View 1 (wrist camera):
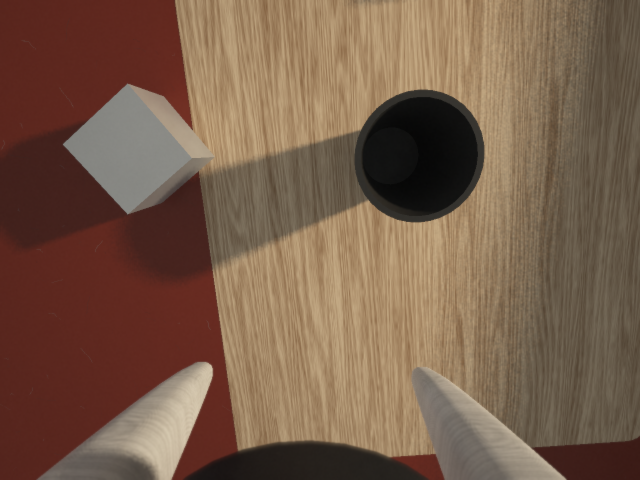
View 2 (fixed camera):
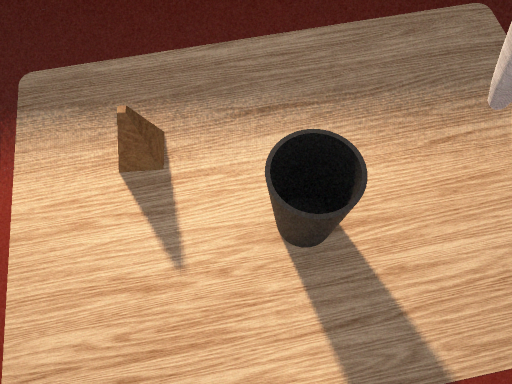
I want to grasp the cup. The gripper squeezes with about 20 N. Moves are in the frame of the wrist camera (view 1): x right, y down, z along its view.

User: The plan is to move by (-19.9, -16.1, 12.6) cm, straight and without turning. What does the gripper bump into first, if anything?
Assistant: The steel cube
